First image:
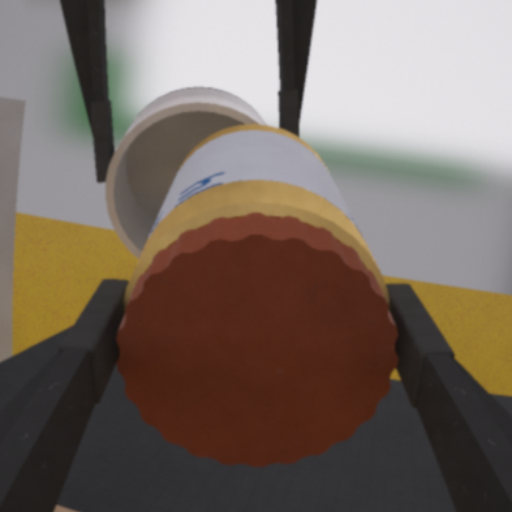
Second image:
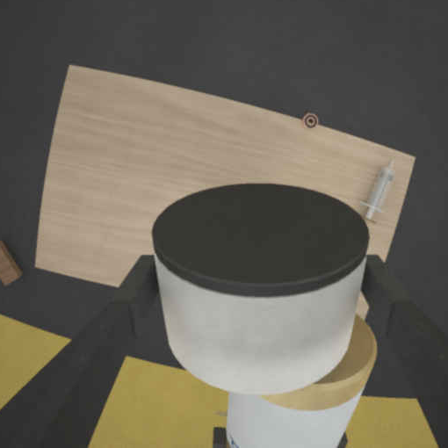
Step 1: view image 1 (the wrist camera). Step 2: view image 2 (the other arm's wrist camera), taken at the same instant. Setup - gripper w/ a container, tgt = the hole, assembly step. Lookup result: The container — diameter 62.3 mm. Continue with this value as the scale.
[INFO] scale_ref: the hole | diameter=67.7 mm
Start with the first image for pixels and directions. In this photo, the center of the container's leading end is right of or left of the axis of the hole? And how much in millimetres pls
Right, 20 mm

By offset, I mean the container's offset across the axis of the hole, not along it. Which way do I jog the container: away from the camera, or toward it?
toward

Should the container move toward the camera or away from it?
toward

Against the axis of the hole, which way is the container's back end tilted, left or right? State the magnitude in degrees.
Left, 5°

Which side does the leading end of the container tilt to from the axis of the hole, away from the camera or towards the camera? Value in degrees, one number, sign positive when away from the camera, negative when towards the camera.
2

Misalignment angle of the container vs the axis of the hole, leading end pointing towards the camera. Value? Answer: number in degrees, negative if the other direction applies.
-2
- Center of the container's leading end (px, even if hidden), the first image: [253, 203]
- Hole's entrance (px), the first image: [198, 195]
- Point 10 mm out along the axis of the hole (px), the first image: [198, 204]
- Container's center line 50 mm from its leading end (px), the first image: [254, 256]
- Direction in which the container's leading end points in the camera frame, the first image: [0.00, -0.34, 0.94]
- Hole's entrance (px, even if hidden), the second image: [259, 322]
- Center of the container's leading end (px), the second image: [307, 332]
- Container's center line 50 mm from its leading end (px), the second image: [290, 403]
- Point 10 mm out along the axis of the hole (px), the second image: [258, 339]
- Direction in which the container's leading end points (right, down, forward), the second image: [0.09, -0.91, -0.39]
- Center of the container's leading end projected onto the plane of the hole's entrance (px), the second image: [309, 319]
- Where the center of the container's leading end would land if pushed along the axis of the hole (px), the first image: [251, 196]

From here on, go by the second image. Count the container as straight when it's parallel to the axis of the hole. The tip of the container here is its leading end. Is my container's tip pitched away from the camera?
Yes.

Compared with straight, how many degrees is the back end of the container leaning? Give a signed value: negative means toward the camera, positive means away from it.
-2°
